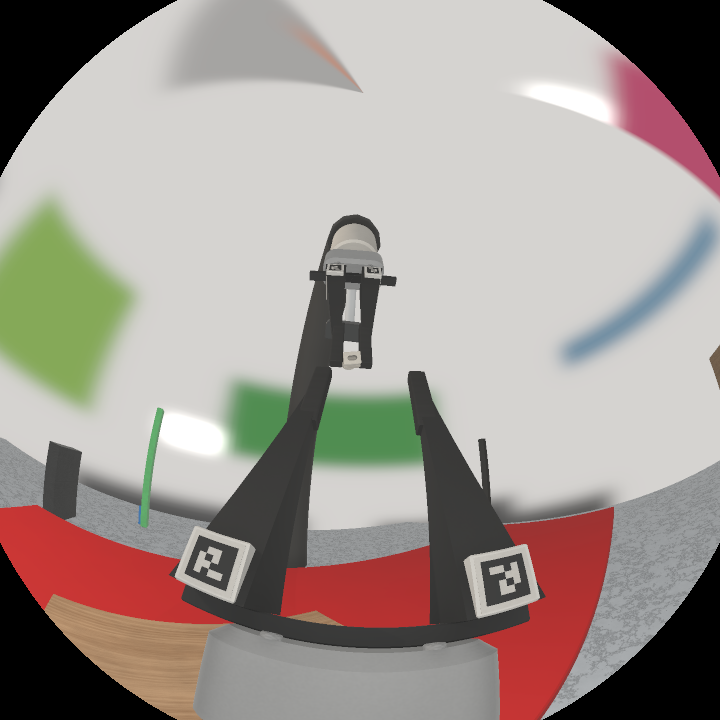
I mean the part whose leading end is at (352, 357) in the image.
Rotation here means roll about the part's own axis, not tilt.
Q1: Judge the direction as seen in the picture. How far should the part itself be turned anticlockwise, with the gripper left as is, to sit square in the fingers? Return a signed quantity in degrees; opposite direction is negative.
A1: -7.7
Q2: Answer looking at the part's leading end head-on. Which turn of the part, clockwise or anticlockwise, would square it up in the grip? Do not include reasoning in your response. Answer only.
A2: clockwise
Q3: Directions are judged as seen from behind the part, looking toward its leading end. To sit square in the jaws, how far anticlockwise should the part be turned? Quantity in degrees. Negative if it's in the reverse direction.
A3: 7.7
